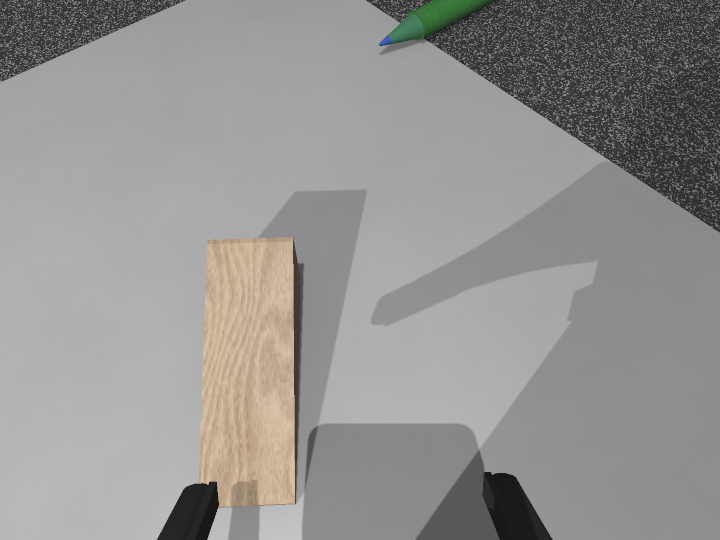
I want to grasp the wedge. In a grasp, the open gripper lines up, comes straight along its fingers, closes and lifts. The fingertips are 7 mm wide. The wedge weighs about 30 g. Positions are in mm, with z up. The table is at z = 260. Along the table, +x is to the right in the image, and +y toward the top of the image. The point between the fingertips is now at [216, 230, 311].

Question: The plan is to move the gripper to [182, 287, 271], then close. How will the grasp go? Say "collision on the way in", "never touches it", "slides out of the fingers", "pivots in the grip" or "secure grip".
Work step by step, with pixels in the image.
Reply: Open fingertips: [174, 342] and [352, 337]
Their height above the table: 11 mm
Way in: clear.
The fingers overlap it by 12 mm from their tips.
Width at the pads: 32 mm
Once gripped, the pads press on it head-on.
Weight: about 30 g
Center of mass: [253, 338]
The pads can hold that.
Answer: secure grip

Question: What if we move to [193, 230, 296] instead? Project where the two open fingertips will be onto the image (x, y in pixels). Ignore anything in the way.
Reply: [149, 499] and [391, 490]

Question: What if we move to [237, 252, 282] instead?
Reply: [312, 431] and [518, 424]
